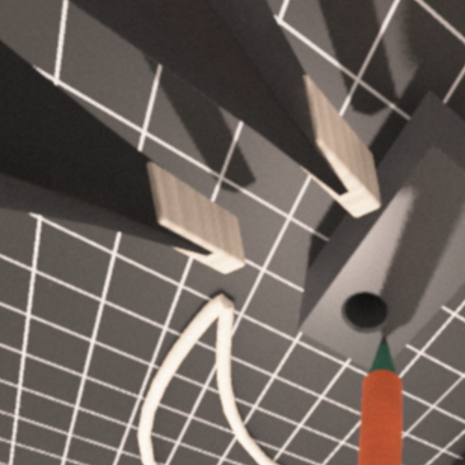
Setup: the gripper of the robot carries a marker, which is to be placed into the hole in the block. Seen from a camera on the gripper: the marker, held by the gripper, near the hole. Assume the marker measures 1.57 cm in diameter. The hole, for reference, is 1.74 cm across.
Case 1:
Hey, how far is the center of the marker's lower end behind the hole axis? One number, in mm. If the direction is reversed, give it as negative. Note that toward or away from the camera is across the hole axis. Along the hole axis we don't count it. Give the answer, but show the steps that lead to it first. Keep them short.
Leading end at [383, 337], hole at [366, 313]
Gap along the axis ≈ 0.1 mm
Pushed straight in, it lands at [384, 337]
Its miss has a component of 22.9 px away from the viewer
Scale that way ≈ 1.99 px/mm
Offset = 22.9 / 1.99 = 11.5 mm
So: 11.5
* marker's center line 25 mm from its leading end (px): [382, 379]
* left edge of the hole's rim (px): [344, 311]
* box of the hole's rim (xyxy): [344, 294, 387, 330]
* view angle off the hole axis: 38°
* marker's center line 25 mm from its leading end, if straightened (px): [382, 379]
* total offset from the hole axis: 13.9 mm
